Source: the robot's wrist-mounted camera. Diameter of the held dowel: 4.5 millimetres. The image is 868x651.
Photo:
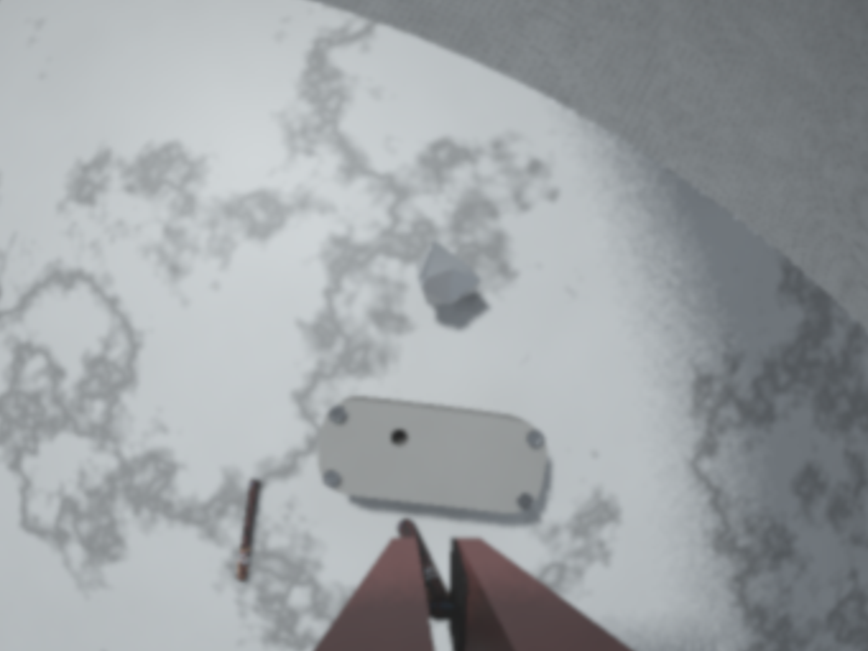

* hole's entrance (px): (399, 437)
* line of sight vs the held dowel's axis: 19°
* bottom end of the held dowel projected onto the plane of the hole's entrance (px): (402, 464)
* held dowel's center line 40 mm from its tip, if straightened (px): (410, 596)
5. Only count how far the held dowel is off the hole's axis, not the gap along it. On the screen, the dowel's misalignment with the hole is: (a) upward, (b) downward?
(b) downward
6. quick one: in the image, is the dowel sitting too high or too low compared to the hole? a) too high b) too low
b
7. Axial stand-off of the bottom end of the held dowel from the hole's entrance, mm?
Can't tell exactly when looking along the axis: about 66 to 88 mm. A look from the side would help.
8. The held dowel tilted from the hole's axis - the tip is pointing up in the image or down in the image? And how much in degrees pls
up, 1°
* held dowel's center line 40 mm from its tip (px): (437, 600)
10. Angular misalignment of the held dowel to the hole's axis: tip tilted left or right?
left
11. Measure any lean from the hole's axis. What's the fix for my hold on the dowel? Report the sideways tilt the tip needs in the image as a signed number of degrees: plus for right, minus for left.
7°
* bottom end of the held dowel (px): (406, 527)
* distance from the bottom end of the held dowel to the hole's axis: 9.6 mm
